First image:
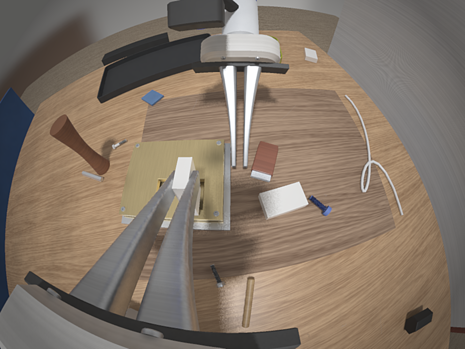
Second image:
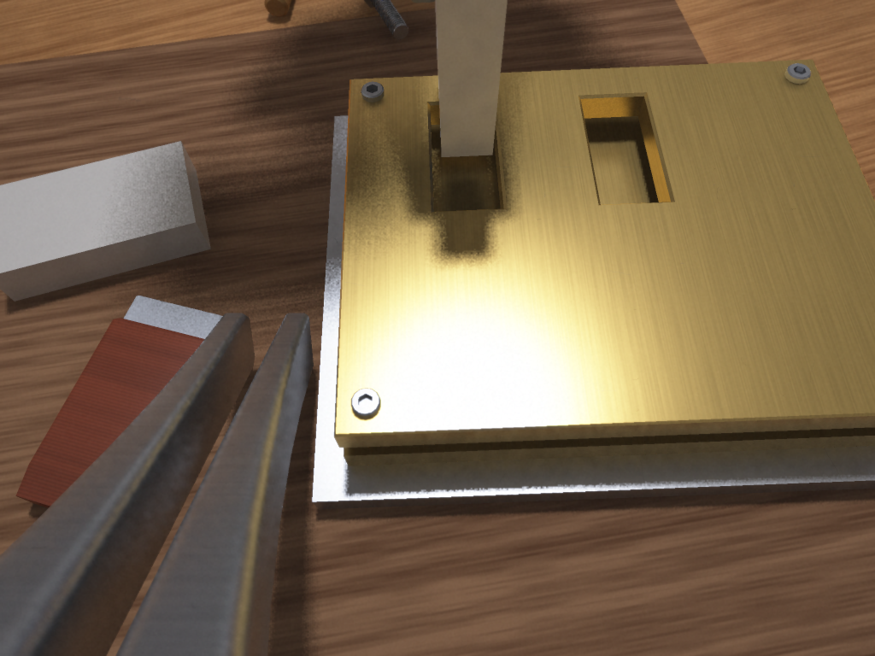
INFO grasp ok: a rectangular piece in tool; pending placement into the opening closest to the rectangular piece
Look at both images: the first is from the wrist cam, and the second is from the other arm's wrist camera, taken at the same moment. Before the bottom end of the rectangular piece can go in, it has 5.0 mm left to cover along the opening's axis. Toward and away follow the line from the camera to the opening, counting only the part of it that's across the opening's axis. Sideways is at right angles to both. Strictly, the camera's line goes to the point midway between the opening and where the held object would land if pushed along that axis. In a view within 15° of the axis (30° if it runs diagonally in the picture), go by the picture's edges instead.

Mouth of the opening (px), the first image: (195, 193)
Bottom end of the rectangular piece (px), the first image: (193, 201)
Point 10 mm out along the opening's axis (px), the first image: (193, 190)
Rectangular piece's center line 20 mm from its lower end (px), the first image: (189, 190)
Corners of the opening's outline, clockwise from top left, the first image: (189, 179), (204, 179), (202, 209), (187, 209)
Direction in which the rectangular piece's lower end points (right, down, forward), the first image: [0.00, 0.56, 0.83]
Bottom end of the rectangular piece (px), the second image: (463, 103)
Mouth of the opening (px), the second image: (465, 152)
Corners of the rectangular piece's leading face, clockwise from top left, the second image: (437, 54), (485, 52), (492, 155), (441, 157)
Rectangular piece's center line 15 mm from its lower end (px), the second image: (465, 52)
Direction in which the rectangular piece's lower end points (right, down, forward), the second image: [0.02, 0.32, 0.95]
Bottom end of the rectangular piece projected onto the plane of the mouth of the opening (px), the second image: (463, 120)
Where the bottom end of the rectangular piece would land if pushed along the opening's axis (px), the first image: (194, 203)
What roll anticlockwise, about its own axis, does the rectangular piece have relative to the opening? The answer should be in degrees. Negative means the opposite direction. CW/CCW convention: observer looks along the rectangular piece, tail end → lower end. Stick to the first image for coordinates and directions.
0
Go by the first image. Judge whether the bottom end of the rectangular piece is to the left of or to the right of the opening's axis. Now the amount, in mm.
5 mm left
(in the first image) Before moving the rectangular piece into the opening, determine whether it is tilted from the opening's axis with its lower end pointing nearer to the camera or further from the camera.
Nearer
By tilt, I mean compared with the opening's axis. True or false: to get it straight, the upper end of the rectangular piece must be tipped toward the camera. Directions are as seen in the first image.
True
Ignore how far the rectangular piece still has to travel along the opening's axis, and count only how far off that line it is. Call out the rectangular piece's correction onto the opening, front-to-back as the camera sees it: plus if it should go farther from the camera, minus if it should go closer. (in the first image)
+8 mm
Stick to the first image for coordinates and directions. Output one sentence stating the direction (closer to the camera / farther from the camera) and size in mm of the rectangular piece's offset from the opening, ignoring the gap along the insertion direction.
The rectangular piece is 8 mm closer to the camera.
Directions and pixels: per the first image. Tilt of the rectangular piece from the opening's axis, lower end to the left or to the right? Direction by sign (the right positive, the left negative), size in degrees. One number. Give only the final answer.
-5
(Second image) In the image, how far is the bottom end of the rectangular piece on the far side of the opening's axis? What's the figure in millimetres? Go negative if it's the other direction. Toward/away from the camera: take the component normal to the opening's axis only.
9
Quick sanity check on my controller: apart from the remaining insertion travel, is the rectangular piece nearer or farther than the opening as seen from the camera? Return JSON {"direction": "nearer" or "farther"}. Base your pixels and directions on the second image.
{"direction": "farther"}
